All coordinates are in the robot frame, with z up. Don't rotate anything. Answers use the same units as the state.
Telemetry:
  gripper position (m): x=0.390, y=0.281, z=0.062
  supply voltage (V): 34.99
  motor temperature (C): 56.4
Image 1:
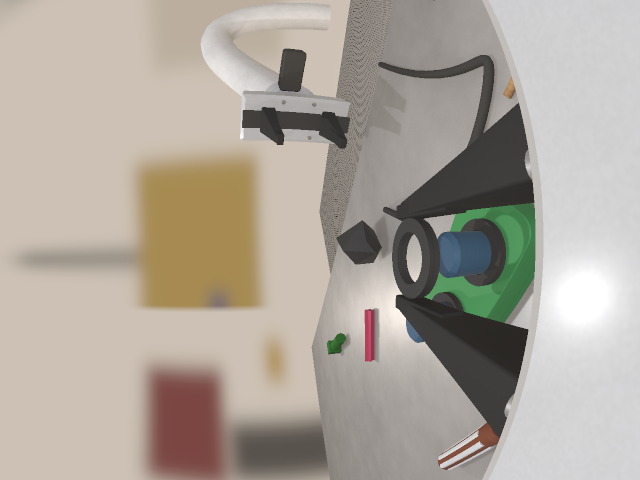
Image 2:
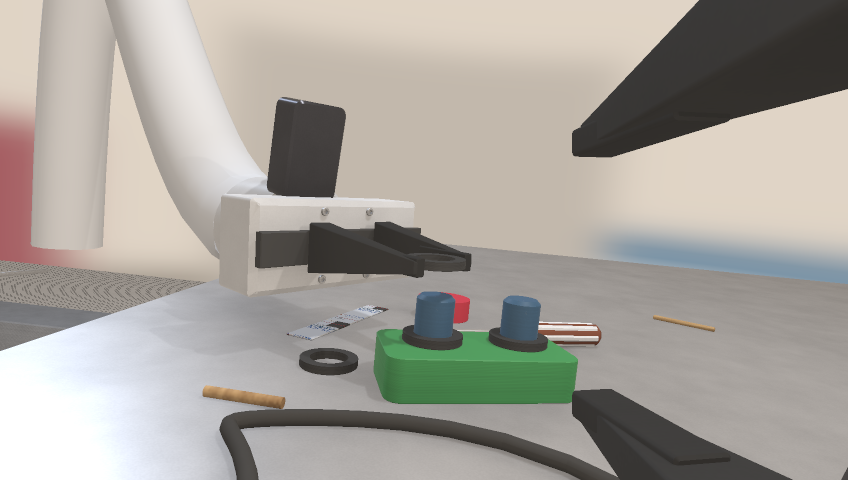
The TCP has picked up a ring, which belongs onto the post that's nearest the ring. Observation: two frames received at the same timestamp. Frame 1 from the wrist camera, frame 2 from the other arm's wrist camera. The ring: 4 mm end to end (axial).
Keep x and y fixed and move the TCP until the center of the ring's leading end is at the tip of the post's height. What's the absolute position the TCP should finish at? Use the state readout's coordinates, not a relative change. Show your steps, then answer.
Now at x=0.390, y=0.281, z=0.062
Move by x=0.000, y=0.000, z=-0.014
x: 0.390 + 0.000 = 0.390
y: 0.281 + 0.000 = 0.281
z: 0.062 - 0.014 = 0.048
Final answer: x=0.390, y=0.281, z=0.048
